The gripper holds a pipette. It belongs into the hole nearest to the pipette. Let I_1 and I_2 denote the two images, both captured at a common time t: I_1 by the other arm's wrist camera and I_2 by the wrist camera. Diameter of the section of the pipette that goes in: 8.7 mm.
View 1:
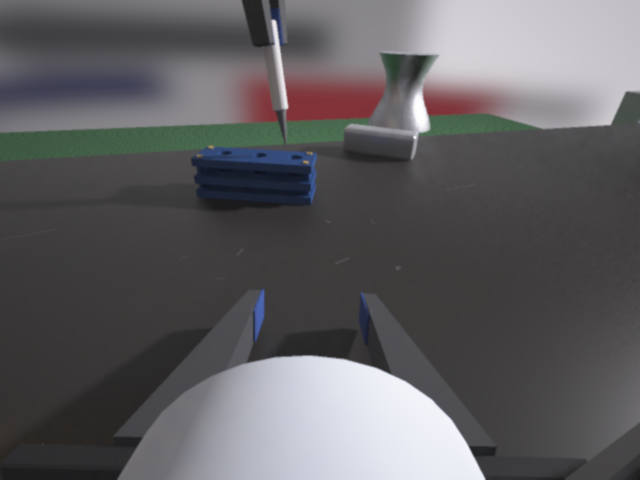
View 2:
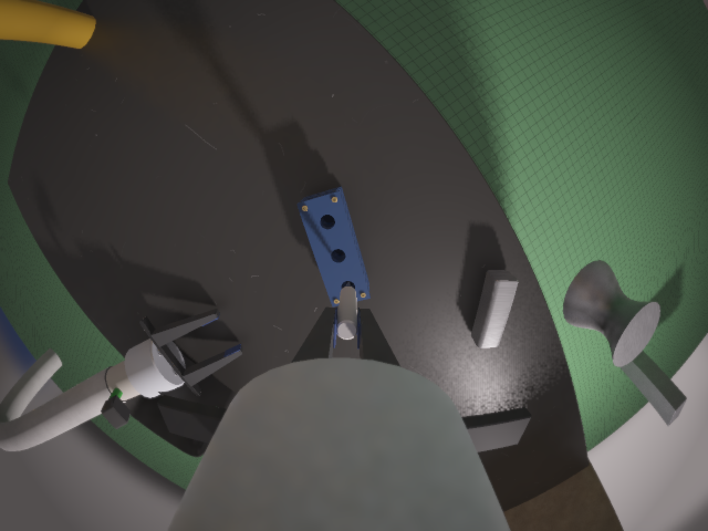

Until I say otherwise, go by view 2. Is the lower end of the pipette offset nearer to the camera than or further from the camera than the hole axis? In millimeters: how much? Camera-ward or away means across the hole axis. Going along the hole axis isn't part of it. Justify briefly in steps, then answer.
View 2: leading end at [348, 282], hole at [348, 287]
View 1: leading end at [285, 144], hole at [295, 157]
Let g be the gap along the axis, d the offset away from view 2's camera, and s the offset to the right in view 2
s ≈ 0.1 mm
In view 2 it looks -4.0 mm out along the axis: 0.46 g + 0.89 d = -4.0
In view 1 it looks 10.5 mm out along the axis: 0.95 g - 0.15 d + 0.26 s = 10.5
Solving: g = 9.5 mm, d = -9.4 mm
So: 9.4 mm nearer
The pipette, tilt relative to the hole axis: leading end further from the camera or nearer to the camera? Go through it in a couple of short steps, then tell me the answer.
If it were straight, the pipette would be seen about 26° from end-on
It's seen about 17° from end-on
Its tail end leans 26 - 17 = 9° nearer to the camera, so its leading end points further from the camera
So: Further
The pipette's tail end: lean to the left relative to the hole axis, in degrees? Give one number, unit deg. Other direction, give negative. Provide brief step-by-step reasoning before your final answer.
Leading end at [348, 282]
50 mm back along its center line: [347, 304]
If it were straight, that would be at [346, 314]
The difference has a component of 0.7 px to the right
At about 1.44 px/mm, that's 0.7 / 1.44 = 0.5 mm
Its tail end leans asin(0.5 / 50) = 1° that way, so its leading end points to the left
So: -1
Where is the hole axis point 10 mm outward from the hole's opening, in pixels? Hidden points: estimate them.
[347, 292]
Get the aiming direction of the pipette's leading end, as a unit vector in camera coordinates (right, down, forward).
[-0.01, -0.24, 0.97]
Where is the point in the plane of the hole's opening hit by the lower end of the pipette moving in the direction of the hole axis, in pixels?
[348, 277]
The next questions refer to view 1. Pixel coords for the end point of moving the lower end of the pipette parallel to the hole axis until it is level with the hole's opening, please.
[285, 155]
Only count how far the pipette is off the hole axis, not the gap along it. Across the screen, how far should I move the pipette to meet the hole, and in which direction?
8.1 mm to the right
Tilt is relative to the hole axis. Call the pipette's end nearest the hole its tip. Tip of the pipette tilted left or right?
Right
